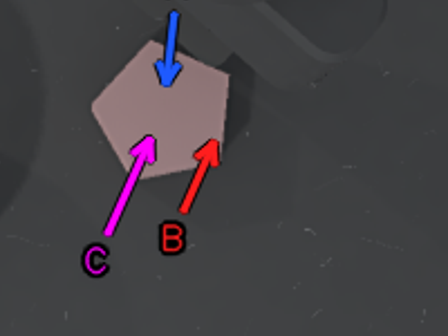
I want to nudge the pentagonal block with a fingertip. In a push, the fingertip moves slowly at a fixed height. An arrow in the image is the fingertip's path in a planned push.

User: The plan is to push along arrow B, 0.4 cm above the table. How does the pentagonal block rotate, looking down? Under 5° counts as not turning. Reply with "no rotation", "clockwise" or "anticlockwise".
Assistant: anticlockwise
